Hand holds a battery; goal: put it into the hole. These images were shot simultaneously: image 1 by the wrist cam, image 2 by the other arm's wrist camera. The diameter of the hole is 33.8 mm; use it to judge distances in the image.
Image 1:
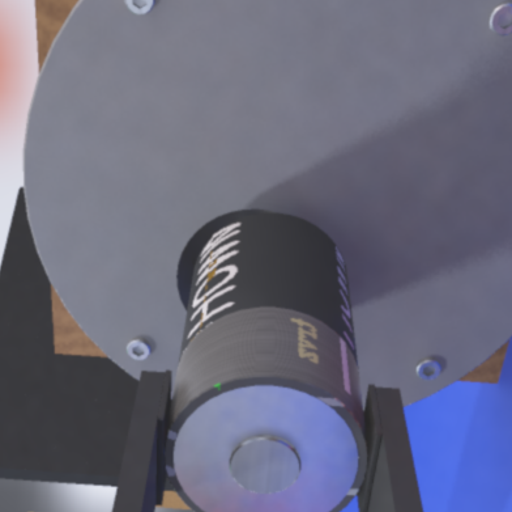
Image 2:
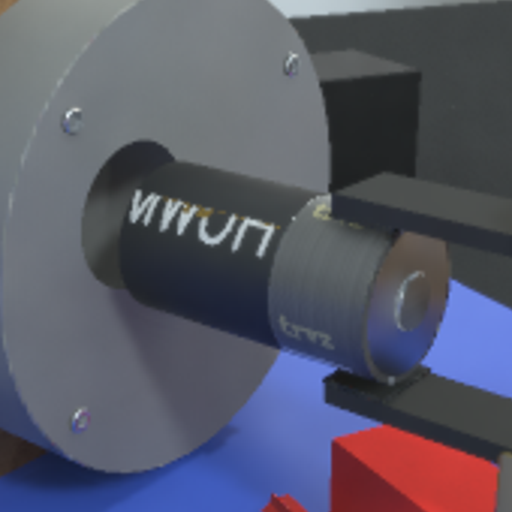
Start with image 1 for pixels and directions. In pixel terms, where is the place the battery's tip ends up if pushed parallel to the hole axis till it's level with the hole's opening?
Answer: (269, 269)

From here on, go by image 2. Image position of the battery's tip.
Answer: (168, 234)

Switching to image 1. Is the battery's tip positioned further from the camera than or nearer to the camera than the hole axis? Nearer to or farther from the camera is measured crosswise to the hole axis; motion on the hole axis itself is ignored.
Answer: nearer

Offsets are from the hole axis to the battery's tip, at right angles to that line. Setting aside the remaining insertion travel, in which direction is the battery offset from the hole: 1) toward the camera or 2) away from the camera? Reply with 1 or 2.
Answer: 1

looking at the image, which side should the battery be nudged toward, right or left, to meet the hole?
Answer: left

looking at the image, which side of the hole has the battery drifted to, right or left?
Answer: right

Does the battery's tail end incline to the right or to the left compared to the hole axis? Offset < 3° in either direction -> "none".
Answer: none

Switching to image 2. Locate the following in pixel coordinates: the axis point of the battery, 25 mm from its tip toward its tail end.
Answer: (259, 259)

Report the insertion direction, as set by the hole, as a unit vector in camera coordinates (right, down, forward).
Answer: [-0.77, -0.19, 0.60]

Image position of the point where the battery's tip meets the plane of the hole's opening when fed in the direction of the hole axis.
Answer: (144, 227)

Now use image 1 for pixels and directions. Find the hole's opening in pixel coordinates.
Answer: (252, 280)

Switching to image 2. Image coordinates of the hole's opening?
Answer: (134, 215)

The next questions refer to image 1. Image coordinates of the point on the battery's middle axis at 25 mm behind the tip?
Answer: (268, 345)

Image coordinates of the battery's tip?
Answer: (269, 284)

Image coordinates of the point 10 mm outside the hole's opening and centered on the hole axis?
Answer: (251, 302)

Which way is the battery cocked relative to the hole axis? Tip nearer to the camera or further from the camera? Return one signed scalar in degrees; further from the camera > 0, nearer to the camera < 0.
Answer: 0

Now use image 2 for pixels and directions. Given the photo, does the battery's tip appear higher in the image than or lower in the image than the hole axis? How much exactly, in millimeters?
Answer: 2.0 mm lower

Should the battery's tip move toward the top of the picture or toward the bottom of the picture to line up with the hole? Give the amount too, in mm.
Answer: 2.0 mm up
